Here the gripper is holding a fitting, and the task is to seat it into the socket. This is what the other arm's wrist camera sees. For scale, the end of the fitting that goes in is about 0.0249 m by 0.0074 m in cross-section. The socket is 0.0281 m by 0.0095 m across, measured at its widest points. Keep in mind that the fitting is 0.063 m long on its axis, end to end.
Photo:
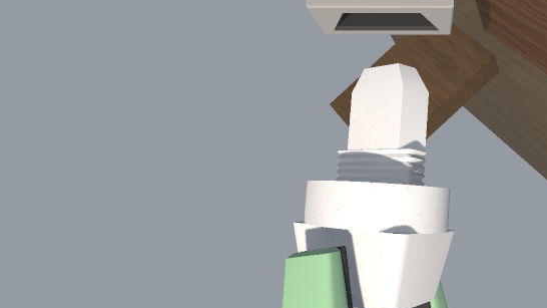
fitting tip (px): (386, 69)
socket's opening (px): (384, 22)
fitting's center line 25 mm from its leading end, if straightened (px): (385, 156)
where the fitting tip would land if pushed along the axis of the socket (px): (386, 26)
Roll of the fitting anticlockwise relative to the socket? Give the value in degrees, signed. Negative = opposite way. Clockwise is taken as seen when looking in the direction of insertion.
31
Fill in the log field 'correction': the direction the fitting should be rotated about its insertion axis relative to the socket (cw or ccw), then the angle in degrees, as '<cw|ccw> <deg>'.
cw 31
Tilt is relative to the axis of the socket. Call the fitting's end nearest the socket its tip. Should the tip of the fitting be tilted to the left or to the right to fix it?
The tip should be tilted to the left.
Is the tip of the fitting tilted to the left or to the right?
The tip is tilted to the right.
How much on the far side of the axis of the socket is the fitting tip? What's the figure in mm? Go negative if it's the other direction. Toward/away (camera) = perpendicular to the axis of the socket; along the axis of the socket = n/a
2.8
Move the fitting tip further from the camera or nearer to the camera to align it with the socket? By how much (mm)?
2.8 mm nearer
